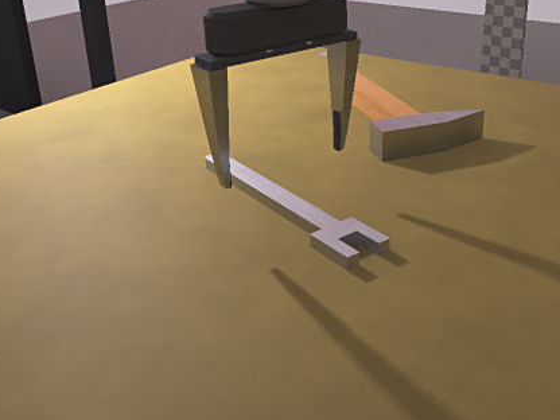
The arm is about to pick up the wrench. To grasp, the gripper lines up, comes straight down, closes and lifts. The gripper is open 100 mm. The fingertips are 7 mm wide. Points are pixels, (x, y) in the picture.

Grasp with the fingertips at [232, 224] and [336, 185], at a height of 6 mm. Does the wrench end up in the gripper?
Yes.
